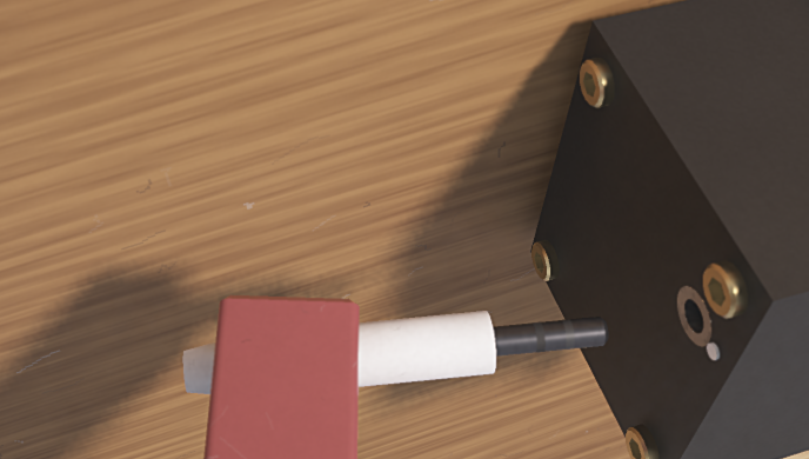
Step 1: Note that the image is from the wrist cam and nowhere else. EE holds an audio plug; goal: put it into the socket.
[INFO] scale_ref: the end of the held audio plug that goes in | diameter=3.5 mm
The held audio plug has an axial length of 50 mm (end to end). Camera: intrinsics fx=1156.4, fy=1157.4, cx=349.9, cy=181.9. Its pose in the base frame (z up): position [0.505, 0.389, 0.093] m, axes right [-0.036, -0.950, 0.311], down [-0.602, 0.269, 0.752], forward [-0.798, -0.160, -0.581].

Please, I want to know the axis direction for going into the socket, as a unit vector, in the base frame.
[-0.07, -1.00, 0.00]
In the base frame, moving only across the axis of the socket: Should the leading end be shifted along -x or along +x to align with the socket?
+x
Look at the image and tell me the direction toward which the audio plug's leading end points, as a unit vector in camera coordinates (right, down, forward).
[0.99, -0.09, 0.06]
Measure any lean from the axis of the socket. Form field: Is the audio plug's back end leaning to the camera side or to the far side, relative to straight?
The back end leans 8° to the far side.
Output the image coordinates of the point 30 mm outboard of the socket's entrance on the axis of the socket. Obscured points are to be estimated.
[459, 382]
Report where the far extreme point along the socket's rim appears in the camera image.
[686, 318]
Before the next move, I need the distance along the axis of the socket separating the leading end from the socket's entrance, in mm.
10 mm
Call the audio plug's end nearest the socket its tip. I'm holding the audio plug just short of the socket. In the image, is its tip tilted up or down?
Down
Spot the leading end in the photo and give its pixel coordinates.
[605, 330]
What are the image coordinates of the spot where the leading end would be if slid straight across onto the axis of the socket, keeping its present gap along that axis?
[616, 338]
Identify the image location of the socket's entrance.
[694, 316]
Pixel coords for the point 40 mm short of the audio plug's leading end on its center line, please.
[270, 363]
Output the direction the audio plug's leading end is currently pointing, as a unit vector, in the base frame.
[-0.03, -0.98, 0.21]
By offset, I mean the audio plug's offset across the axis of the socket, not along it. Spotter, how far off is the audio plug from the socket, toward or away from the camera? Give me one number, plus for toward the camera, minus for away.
-2 mm
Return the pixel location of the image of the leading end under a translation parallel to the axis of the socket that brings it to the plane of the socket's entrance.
[682, 309]
